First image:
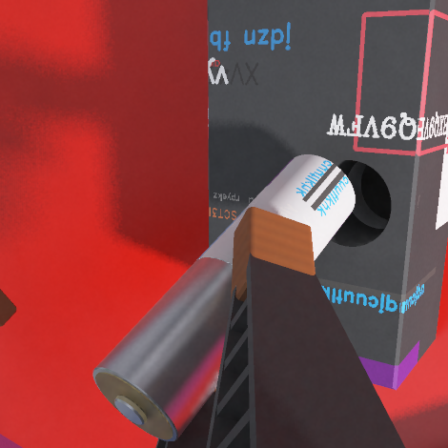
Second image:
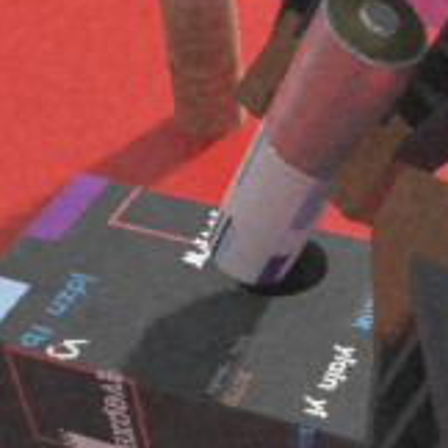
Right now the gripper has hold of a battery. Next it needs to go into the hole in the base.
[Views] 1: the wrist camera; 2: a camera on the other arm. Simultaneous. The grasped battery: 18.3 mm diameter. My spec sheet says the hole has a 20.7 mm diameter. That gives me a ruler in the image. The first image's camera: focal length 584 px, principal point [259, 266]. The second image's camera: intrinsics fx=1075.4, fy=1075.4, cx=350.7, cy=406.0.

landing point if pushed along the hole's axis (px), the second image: [252, 273]

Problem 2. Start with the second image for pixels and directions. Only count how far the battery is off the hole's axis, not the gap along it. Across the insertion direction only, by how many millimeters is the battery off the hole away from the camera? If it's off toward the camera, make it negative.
-2 mm
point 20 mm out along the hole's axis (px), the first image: [311, 219]
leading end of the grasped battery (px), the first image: [319, 188]

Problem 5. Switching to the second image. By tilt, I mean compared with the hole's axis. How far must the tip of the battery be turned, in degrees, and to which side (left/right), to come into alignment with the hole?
22 degrees, right
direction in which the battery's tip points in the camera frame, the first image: [0.54, -0.64, 0.55]
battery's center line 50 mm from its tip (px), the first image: [187, 343]
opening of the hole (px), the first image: [349, 204]
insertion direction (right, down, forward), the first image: [0.51, -0.25, 0.82]
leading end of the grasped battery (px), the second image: [249, 247]
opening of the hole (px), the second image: [280, 264]
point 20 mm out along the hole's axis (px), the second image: [274, 186]

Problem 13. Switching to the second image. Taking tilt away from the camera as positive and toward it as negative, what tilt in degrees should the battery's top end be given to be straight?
+18°
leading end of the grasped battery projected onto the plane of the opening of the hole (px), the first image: [332, 184]
